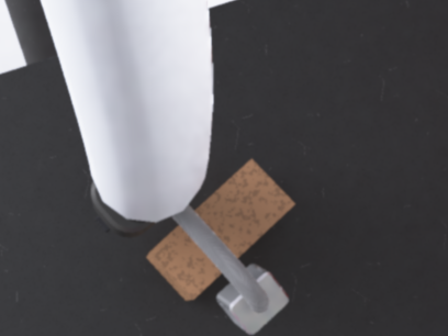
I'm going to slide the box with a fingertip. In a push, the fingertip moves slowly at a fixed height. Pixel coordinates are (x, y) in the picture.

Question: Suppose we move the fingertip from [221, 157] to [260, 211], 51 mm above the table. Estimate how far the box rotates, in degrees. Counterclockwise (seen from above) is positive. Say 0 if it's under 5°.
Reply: -32
